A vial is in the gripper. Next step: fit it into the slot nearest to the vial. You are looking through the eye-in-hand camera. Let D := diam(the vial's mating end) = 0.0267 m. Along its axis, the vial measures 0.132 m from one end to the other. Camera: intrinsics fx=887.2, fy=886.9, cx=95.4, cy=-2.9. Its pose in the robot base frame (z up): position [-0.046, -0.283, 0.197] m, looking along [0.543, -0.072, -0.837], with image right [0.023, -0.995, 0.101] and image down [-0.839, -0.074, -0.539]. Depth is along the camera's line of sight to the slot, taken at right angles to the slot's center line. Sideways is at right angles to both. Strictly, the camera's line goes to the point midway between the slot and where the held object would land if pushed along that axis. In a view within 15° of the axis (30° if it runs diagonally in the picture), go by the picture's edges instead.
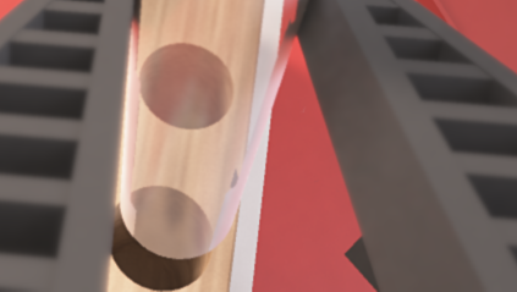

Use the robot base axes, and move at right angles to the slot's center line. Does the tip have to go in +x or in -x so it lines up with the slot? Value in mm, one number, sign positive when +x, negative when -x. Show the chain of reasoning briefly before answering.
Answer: Move right ≈ 0.1 mm, along [-0.46, -0.89, 0.00]
Move away from the camera ≈ -0.1 mm, along [0.89, -0.46, 0.00]
x: 0.1 × -0.46 + -0.1 × 0.89 = -0.1 mm
=> -0.1

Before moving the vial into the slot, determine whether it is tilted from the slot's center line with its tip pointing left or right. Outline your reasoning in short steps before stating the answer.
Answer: Tip at [177, 204]
50 mm back along its center line: [198, 98]
If it were straight, that would be at [224, 112]
The difference has a component of 29.9 px left
At about 5.41 px/mm, that's 29.9 / 5.41 = 5.5 mm
Its rear end leans asin(5.5 / 50) = 6° that way, so its tip points right
=> right

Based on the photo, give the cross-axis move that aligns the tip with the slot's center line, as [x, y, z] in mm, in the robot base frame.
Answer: [-0.1, 0.0, 0.0]

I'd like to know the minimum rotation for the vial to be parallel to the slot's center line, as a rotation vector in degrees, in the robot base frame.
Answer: [6, -3, 0]

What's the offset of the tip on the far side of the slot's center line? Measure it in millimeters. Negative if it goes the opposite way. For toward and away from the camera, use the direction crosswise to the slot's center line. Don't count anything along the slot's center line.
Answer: 0.1

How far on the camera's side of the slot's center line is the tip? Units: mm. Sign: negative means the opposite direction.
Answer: -0.1

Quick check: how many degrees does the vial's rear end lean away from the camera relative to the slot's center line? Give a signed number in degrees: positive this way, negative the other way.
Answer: 0
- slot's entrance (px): [160, 236]
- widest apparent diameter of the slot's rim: 110 px
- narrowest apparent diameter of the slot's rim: 102 px
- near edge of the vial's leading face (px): [154, 248]
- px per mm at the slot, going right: 4.0
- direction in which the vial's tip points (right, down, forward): [0.00, 0.59, 0.81]
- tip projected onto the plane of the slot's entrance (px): [160, 236]
